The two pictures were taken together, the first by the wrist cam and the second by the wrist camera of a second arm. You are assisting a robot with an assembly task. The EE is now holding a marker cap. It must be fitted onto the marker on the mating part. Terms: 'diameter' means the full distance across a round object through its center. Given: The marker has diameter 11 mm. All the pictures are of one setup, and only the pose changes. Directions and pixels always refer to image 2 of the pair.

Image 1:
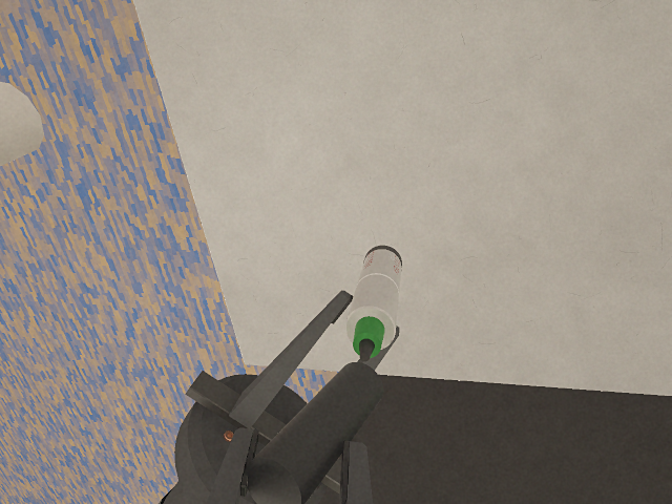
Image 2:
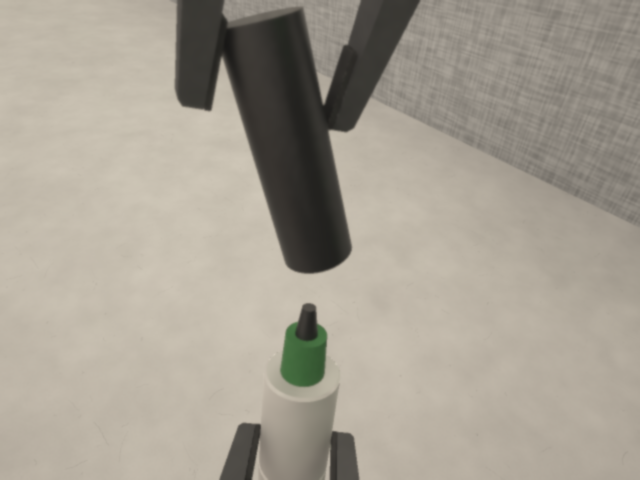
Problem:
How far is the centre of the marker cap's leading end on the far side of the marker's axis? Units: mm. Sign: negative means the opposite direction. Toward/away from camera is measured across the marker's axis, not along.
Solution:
0
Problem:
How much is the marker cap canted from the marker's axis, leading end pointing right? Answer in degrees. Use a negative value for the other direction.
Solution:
17
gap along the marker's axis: 14 mm

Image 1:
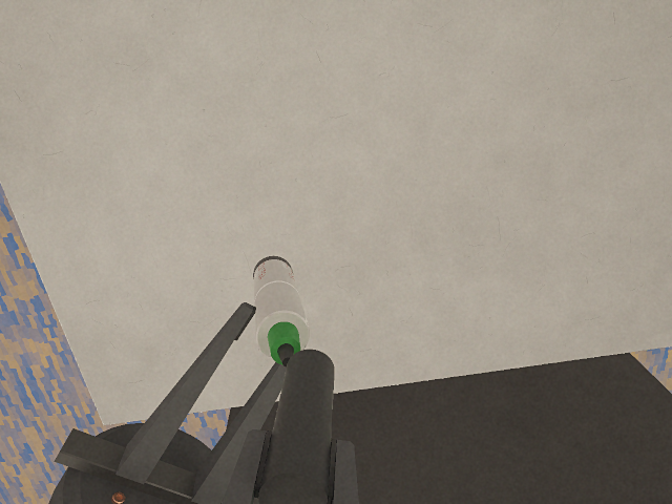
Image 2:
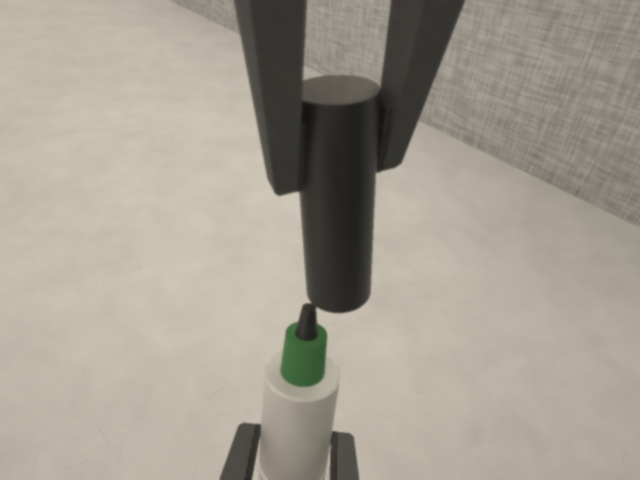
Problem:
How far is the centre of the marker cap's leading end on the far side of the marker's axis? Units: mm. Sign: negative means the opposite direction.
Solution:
3
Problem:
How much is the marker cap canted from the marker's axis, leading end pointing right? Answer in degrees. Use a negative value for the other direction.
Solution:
7
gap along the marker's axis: 4 mm

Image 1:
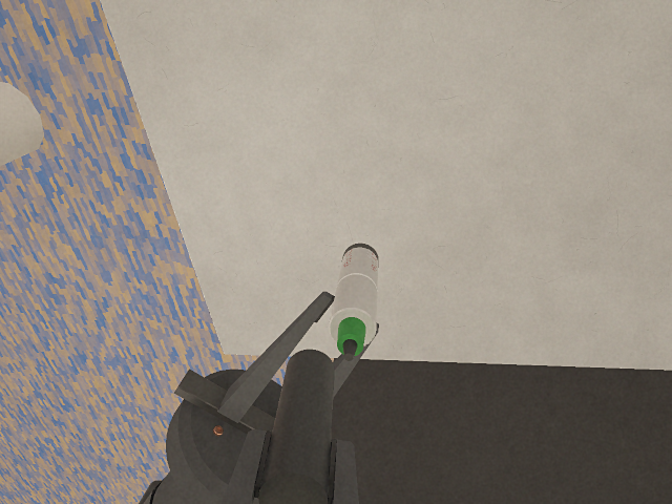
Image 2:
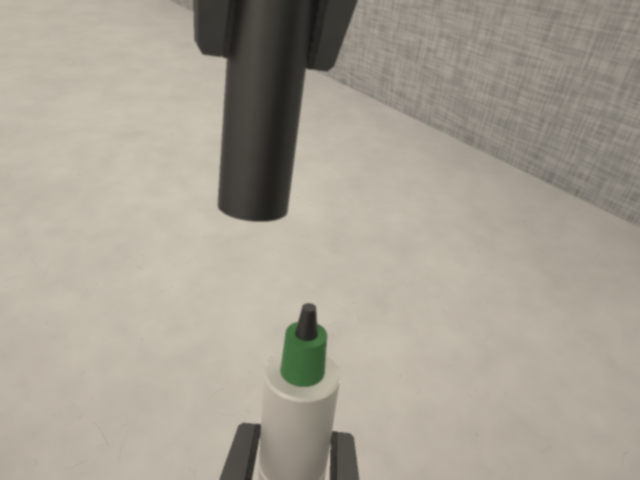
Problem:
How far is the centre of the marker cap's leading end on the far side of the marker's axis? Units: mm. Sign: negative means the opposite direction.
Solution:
4
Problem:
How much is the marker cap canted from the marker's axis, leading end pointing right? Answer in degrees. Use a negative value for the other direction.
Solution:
-3
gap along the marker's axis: 21 mm

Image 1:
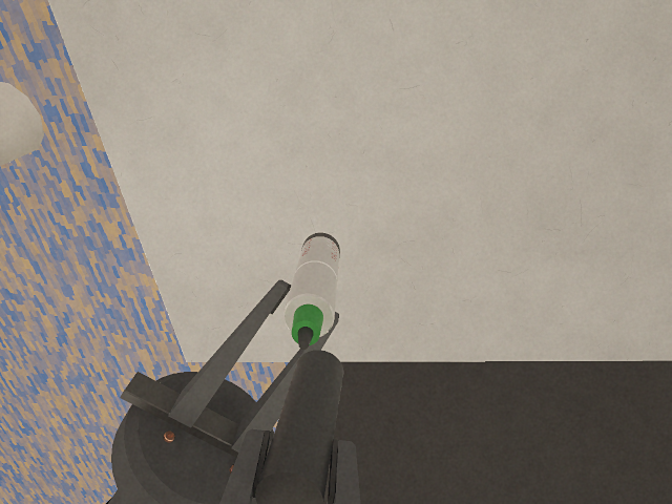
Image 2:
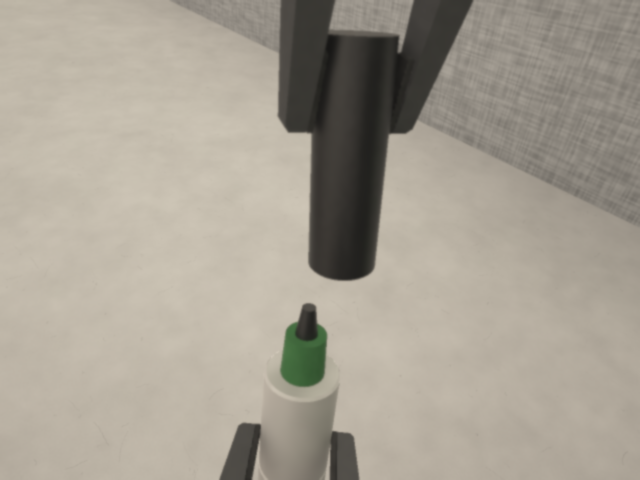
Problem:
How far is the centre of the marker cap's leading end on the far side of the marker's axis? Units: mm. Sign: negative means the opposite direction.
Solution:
2
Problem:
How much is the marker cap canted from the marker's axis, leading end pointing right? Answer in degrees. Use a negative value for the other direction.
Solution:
3
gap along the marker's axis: 11 mm
